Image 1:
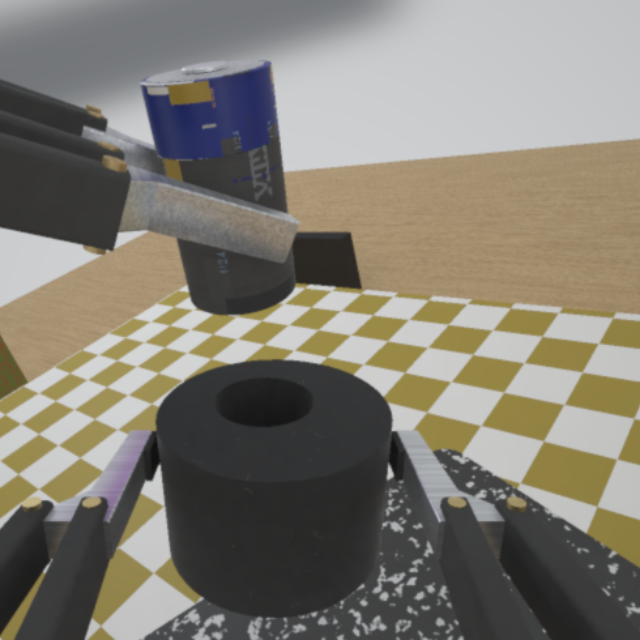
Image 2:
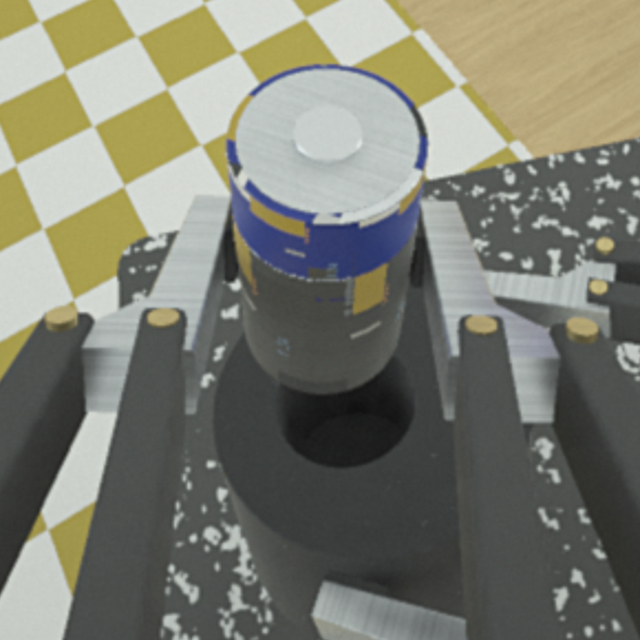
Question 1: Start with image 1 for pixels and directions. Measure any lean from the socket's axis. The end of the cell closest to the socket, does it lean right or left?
It leans right.
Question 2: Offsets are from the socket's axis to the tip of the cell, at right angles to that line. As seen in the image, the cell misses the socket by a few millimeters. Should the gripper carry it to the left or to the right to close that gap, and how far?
To the right, 6.0 mm
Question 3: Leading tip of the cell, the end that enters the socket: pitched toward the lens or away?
Away
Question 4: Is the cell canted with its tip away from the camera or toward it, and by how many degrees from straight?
Tip away from the camera, 9°
